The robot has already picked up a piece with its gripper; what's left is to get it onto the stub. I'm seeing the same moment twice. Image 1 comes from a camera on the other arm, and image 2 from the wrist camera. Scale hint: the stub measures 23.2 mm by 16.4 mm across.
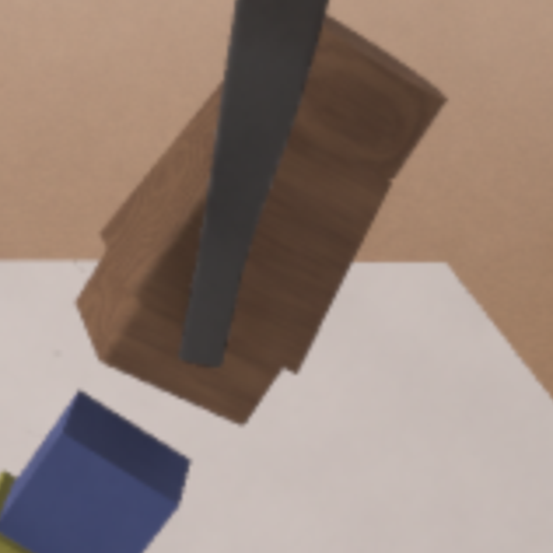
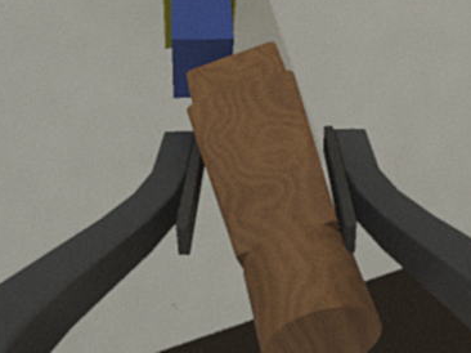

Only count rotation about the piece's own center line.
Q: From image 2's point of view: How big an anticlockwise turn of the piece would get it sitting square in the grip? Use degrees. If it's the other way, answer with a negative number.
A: -13
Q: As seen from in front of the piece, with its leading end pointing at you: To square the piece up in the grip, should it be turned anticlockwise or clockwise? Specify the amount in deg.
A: 13° anticlockwise
